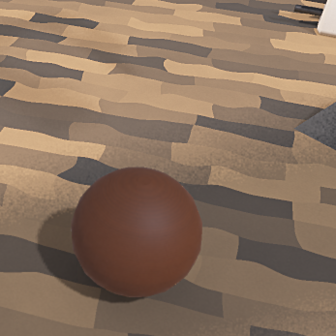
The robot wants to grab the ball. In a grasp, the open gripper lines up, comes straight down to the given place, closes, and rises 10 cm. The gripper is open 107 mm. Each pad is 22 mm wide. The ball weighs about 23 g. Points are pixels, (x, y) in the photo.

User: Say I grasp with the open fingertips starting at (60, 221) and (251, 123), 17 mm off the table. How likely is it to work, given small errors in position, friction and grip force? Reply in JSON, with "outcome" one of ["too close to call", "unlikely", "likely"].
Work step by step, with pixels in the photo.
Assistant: Way in: a finger hits the ball at (85, 206).
Answer: {"outcome": "unlikely"}
